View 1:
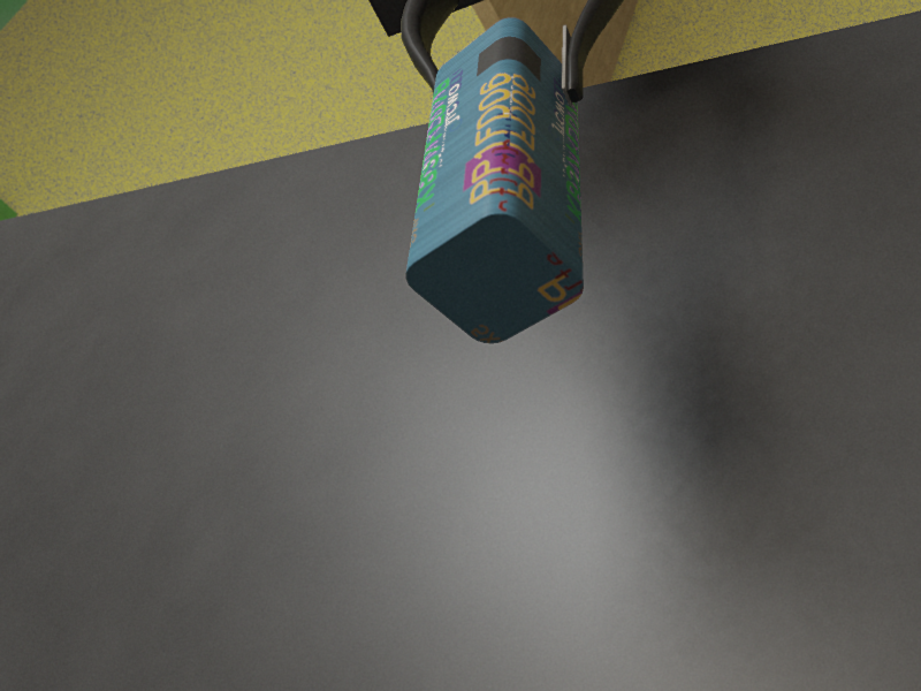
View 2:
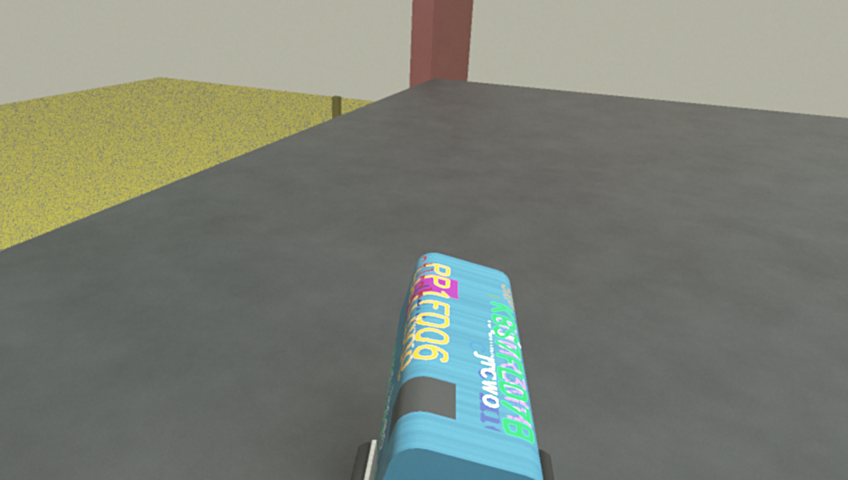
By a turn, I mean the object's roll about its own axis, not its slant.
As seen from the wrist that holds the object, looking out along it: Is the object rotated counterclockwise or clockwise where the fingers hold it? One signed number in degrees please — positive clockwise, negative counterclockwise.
18
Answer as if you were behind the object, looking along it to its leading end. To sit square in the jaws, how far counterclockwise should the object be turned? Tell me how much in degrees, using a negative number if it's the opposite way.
18
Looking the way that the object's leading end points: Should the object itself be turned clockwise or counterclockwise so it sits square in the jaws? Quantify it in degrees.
Counterclockwise, 18 deg
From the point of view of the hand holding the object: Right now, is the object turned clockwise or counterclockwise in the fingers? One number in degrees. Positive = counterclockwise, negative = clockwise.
-18
